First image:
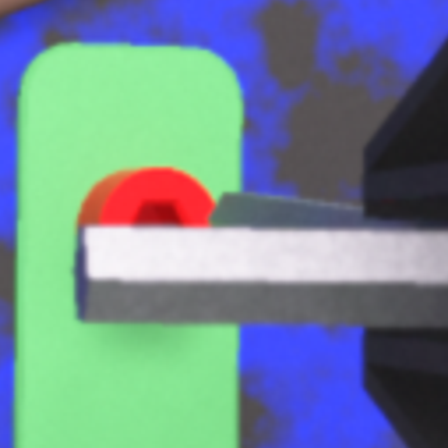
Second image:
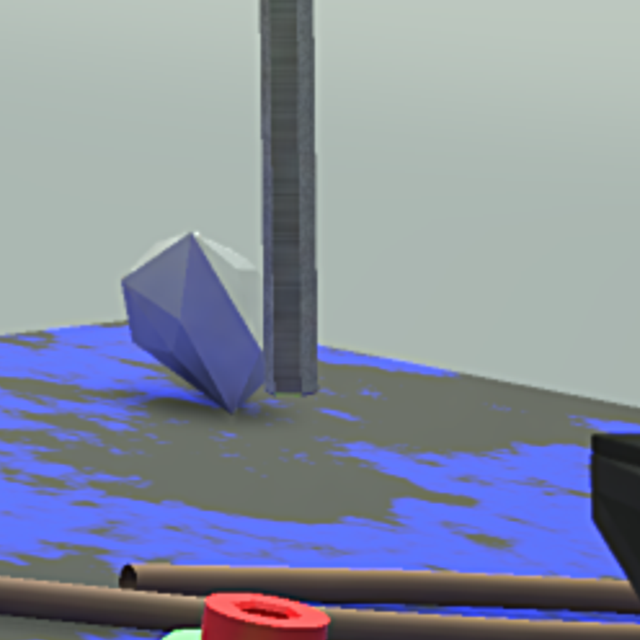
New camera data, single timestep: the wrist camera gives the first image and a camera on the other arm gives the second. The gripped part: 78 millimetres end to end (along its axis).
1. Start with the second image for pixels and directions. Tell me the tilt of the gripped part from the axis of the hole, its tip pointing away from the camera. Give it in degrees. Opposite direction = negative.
1

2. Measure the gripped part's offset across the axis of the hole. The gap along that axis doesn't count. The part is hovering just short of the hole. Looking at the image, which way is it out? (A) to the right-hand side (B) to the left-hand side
B

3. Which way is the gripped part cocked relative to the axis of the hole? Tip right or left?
Right

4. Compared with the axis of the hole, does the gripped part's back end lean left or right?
Left

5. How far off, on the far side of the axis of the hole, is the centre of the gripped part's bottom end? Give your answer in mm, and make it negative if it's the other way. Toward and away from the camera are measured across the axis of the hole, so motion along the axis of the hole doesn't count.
1.5

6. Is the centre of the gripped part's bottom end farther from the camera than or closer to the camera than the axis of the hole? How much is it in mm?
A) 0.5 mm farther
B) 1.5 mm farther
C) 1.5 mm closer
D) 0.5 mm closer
B
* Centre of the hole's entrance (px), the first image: (160, 232)
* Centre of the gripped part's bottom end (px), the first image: (236, 219)
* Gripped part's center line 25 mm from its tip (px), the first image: (307, 233)
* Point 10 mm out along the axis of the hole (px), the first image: (194, 233)
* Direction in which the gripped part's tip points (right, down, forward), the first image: [-0.10, -0.07, 0.99]
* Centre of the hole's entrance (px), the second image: (267, 609)
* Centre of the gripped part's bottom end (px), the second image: (291, 393)
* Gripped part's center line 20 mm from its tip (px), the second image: (289, 211)
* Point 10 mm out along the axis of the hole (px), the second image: (280, 520)
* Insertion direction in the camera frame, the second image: [-0.14, 0.99, 0.04]
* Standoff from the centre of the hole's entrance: 23.7 mm
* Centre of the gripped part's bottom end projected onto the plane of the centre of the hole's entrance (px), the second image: (259, 605)
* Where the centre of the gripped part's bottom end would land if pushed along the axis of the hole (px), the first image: (151, 218)
